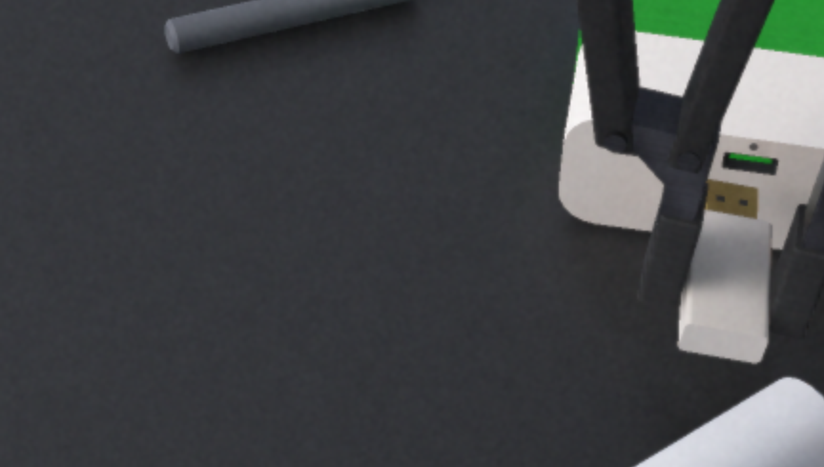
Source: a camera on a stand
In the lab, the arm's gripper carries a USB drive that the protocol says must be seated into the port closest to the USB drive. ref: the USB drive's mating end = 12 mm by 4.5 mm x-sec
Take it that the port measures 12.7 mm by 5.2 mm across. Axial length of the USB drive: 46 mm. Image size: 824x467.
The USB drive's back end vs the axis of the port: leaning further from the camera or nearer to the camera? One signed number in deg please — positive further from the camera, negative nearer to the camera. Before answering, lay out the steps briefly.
If it were straight, the USB drive would be seen about 43° from end-on
It's seen about 45° from end-on
Its back end leans 45 - 43 = 2° further from the camera, so its tip points nearer to the camera
Final answer: +2

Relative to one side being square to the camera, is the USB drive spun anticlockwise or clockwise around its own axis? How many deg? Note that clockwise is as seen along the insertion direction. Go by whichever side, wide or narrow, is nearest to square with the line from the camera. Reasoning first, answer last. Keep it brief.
Across its tip, its midline runs from (704, 184) to (756, 194)
Square to the camera, that would run from (704, 188) to (757, 190)
So it's rolled about 11° clockwise
Final answer: Clockwise, 11°

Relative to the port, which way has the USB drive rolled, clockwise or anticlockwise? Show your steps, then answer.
Across its tip, its midline runs from (704, 184) to (756, 194)
Matched to the port, that would run from (704, 186) to (757, 192)
So it's rolled about 5° clockwise
Final answer: Clockwise
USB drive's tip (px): (730, 189)
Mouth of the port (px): (750, 163)
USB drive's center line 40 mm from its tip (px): (724, 322)
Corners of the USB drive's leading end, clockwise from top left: (707, 177), (758, 187), (754, 200), (702, 191)
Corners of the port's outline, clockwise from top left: (724, 151), (779, 159), (775, 175), (721, 168)
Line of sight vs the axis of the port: 42°
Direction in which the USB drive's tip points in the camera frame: [0.08, -0.75, 0.65]
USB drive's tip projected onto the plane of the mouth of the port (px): (733, 162)
